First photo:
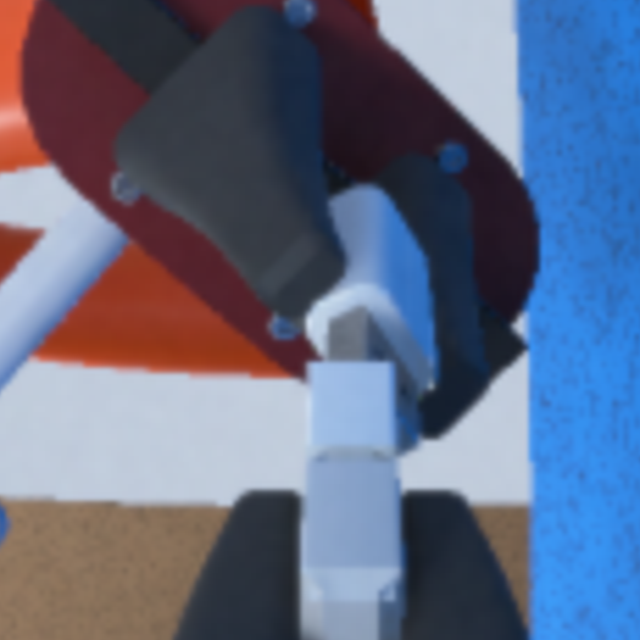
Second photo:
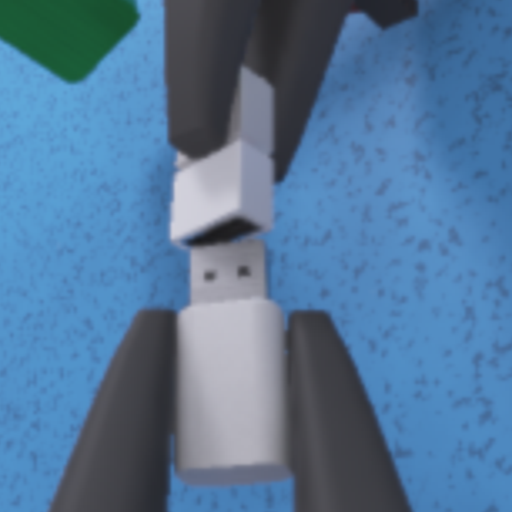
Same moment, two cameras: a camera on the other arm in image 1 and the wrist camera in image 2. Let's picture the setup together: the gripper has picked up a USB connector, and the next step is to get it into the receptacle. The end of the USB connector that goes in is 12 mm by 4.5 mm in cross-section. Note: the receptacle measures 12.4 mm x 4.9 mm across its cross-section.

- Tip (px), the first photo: (373, 415)
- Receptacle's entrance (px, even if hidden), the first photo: (351, 424)
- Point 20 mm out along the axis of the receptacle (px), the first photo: (351, 314)
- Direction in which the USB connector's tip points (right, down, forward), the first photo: [0.00, 0.28, -0.96]
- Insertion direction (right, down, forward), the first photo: [0.00, 0.33, -0.94]
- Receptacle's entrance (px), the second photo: (220, 235)
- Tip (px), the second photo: (230, 249)
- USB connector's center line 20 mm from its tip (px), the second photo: (232, 364)
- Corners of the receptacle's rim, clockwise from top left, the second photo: (182, 241), (238, 215), (260, 228), (204, 253)
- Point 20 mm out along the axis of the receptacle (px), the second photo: (216, 351)
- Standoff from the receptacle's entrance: 1.7 mm
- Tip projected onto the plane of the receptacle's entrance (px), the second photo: (230, 240)
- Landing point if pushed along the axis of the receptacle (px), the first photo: (374, 425)

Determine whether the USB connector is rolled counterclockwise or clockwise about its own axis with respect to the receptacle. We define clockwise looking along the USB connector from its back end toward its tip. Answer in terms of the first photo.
Clockwise

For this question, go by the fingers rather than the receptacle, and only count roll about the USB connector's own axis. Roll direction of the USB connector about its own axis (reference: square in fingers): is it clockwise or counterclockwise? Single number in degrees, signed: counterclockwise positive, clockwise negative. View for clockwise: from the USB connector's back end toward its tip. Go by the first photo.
+14

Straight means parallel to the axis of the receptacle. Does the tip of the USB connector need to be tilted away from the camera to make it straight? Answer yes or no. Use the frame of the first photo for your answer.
yes
